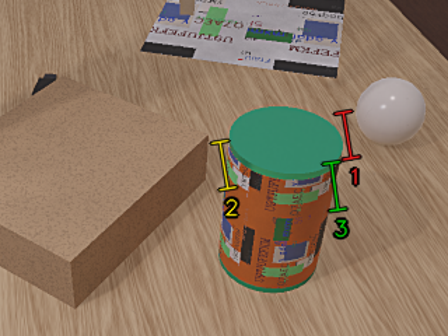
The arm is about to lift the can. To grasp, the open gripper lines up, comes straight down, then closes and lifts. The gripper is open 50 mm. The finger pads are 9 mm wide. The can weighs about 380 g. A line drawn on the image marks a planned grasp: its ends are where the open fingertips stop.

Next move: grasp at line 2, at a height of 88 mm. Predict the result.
It slips out as the fingers close.
